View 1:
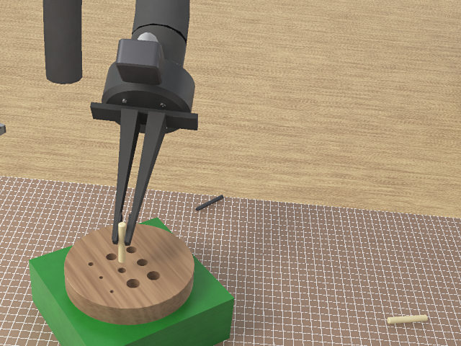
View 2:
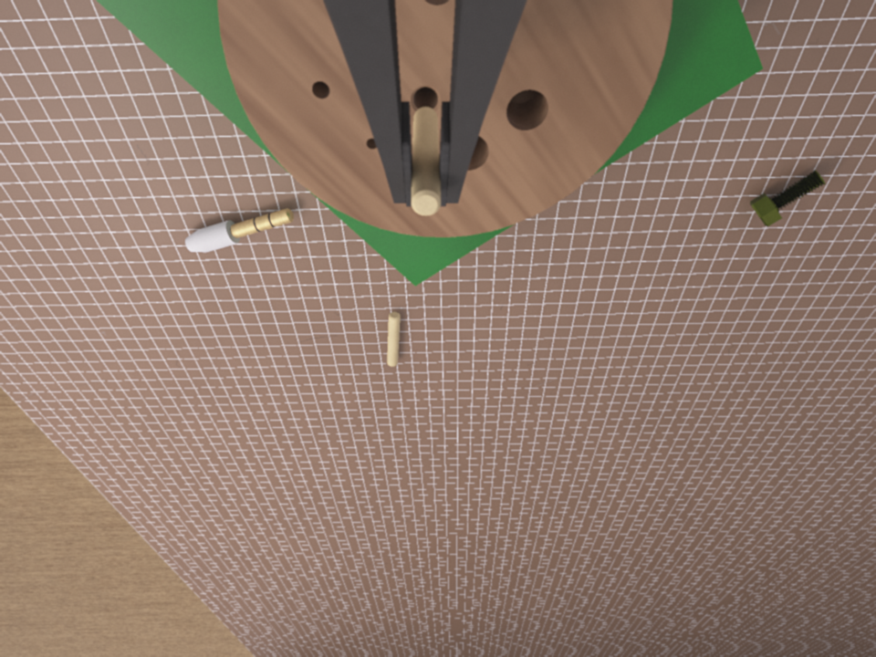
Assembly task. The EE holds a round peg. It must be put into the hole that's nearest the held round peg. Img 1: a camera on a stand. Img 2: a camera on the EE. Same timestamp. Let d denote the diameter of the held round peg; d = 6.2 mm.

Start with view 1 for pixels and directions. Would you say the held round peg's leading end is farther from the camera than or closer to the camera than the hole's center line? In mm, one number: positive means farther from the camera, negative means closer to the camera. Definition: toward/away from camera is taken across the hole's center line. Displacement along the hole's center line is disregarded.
0.0
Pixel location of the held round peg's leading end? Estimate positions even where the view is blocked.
[122, 261]
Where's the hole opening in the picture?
[122, 269]
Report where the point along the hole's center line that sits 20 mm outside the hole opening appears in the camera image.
[122, 251]
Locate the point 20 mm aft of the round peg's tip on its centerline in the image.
[122, 242]
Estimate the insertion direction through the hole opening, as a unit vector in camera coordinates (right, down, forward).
[-0.09, 0.83, 0.54]
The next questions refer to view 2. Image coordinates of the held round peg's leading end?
[425, 117]
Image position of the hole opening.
[425, 100]
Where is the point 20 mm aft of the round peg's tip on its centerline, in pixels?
[425, 156]
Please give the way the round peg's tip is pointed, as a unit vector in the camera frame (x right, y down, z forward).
[-0.01, -0.72, 0.69]
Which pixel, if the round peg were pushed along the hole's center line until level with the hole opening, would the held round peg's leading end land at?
[425, 100]
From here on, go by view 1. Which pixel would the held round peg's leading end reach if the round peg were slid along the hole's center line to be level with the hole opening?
[122, 269]
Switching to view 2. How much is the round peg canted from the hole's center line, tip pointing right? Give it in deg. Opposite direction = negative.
0
